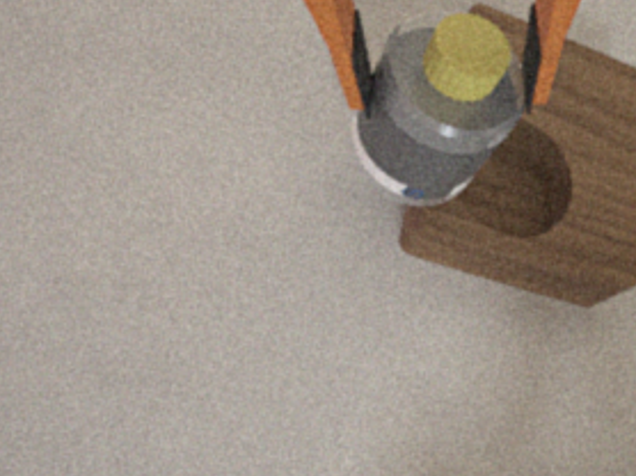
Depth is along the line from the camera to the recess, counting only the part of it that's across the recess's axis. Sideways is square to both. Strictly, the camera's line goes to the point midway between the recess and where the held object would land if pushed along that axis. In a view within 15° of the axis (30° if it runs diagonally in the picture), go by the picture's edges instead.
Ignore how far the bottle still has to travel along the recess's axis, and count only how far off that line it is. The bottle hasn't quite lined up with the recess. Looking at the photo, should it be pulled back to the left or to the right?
It should be pulled back to the right.

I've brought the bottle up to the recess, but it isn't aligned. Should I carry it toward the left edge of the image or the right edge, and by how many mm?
The right edge, 35 mm

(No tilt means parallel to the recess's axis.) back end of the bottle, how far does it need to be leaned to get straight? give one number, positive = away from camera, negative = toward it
-2.3°
